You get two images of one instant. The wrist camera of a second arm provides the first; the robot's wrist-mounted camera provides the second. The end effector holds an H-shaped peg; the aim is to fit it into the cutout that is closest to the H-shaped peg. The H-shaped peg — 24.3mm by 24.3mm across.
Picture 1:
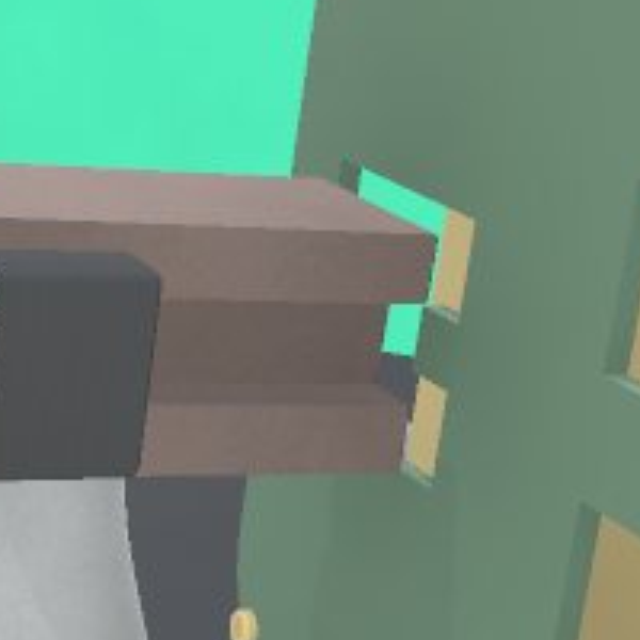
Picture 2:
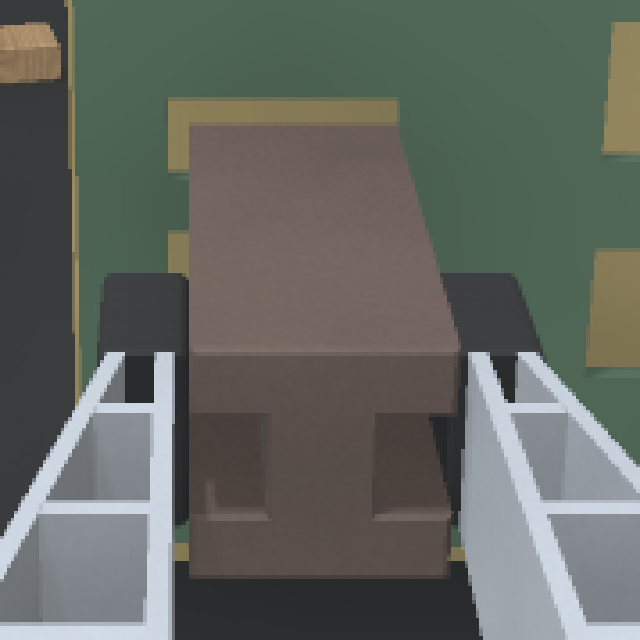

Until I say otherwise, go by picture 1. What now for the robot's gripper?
It's lined up and straight, so guide it straight in.
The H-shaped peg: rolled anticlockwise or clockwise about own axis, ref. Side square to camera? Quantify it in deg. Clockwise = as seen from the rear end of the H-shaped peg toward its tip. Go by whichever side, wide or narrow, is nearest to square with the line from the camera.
clockwise, 15.4 deg
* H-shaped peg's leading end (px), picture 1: (363, 321)
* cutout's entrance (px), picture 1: (384, 319)
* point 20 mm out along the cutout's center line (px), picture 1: (209, 316)
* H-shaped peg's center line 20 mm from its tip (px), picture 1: (186, 317)
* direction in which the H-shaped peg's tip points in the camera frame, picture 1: [0.91, 0.01, 0.41]
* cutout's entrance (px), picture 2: (281, 206)
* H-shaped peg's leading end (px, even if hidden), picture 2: (290, 217)
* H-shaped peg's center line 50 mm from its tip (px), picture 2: (320, 451)
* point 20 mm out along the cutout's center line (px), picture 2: (291, 284)
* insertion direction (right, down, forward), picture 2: [0.00, -0.32, 0.95]
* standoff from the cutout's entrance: 3.0 mm
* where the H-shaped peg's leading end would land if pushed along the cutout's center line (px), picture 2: (289, 206)
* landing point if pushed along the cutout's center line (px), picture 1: (388, 321)
